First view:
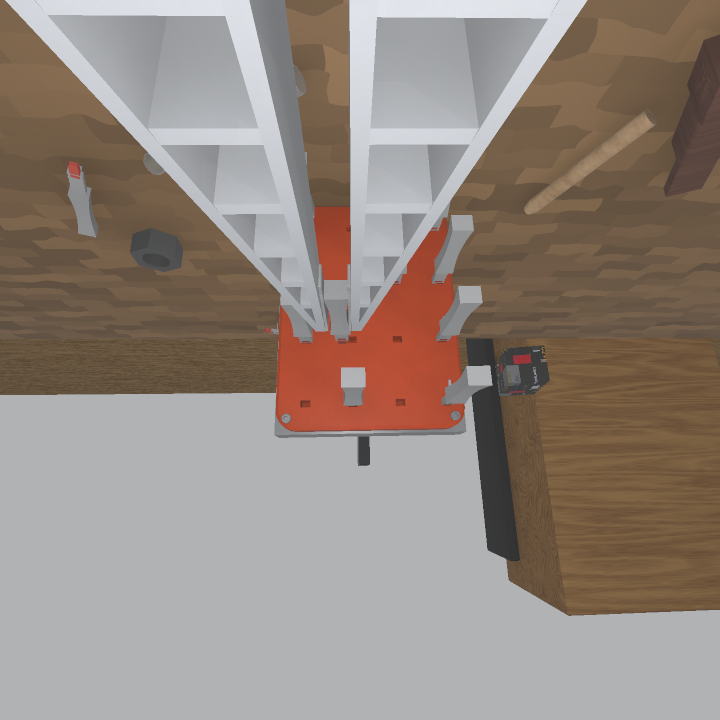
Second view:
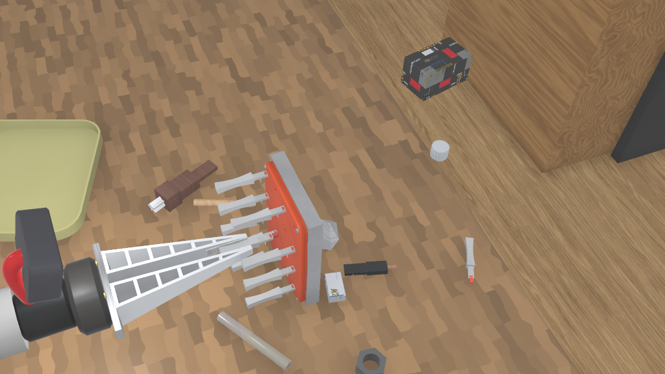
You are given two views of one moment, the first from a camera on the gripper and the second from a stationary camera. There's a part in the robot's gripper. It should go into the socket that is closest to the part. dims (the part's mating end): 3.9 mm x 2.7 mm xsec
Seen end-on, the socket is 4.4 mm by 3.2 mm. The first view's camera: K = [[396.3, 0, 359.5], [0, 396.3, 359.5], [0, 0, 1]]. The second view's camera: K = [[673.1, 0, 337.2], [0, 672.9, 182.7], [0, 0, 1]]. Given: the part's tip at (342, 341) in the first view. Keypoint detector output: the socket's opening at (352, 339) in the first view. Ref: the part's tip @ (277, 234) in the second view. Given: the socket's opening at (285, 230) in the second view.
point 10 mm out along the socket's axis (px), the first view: (352, 332)
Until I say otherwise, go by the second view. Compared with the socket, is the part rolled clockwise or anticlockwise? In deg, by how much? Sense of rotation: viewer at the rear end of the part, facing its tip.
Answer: Can't tell exactly from this view: somewhere between 22 deg clockwise and 10 deg anticlockwise. A closer look or another angle would help.
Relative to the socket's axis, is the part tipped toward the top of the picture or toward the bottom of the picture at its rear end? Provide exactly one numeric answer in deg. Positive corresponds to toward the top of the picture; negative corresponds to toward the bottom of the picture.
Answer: -1
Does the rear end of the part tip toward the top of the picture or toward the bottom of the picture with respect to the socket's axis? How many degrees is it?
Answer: 1 deg down
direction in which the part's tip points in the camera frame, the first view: [0.00, 0.28, 0.96]
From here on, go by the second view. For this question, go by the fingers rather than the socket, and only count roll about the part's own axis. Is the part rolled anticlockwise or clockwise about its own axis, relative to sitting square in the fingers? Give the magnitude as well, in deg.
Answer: Hard to tell from this view: somewhere between 21 deg clockwise and 11 deg anticlockwise. A closer look or another angle would help.
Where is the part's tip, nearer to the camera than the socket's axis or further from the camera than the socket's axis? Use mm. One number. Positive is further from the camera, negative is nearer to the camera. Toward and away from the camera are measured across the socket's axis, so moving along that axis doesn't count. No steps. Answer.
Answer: -6.1
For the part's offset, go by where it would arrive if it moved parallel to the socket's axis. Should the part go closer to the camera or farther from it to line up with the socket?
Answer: Farther
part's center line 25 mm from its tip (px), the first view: (339, 321)
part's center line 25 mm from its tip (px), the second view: (252, 242)
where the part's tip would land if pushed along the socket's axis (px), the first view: (342, 347)
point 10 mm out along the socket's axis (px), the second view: (275, 233)
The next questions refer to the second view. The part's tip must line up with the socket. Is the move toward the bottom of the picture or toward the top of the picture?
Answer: up
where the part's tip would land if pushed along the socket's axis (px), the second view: (286, 231)
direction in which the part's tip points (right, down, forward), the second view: [0.90, -0.29, 0.32]
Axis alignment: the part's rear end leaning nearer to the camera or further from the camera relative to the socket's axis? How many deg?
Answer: 1 deg nearer
